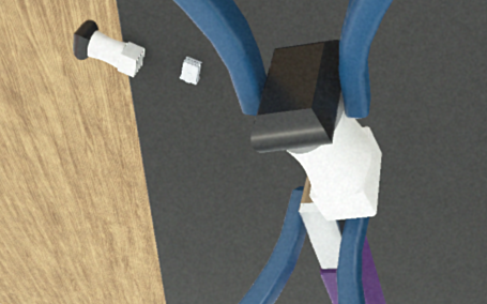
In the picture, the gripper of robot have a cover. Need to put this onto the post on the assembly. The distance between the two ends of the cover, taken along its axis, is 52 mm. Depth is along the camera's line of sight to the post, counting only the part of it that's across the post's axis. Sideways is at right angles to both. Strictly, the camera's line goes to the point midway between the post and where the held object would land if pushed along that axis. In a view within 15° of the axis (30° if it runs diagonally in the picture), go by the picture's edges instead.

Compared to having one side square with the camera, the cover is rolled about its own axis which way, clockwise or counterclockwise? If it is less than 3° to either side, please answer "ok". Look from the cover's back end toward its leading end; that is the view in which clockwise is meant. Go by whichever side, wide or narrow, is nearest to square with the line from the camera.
Clockwise
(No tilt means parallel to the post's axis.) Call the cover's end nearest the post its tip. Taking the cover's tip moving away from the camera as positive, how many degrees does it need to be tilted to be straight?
-4°
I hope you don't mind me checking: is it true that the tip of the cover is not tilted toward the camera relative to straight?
Yes
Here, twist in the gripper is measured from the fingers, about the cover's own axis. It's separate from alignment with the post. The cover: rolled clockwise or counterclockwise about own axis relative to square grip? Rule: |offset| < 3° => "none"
none
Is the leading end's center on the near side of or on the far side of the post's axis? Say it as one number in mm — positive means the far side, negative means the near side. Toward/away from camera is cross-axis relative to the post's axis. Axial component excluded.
-9
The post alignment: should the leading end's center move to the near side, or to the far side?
Far side
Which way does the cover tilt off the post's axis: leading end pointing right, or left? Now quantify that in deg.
Right, 9°
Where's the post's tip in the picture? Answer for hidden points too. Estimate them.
[319, 184]
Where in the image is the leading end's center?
[354, 184]
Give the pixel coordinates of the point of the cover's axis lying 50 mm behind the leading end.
[294, 81]
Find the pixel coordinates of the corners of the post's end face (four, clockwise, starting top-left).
[310, 164], [338, 163], [330, 205], [300, 206]
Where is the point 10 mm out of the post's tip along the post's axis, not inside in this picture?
[312, 164]
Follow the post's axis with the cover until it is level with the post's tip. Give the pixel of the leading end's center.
[356, 192]
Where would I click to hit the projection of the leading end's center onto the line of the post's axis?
[317, 176]
